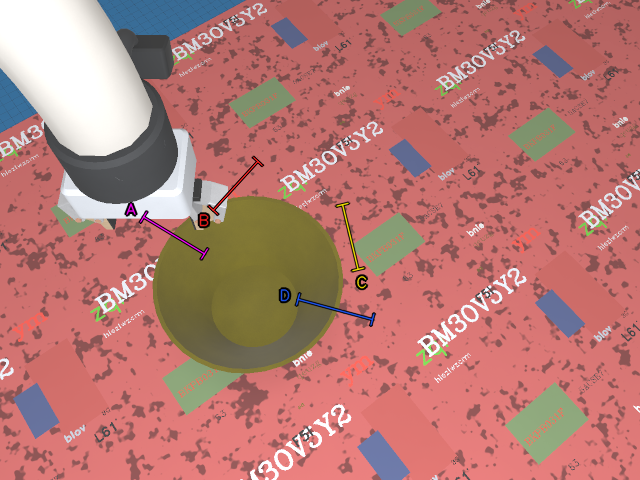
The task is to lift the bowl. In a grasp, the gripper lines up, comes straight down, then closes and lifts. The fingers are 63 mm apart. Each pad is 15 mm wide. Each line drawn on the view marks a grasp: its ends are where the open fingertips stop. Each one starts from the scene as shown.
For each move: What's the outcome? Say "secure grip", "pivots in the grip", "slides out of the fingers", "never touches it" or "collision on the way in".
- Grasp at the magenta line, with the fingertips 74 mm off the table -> never touches it
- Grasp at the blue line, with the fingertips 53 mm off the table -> pivots in the grip
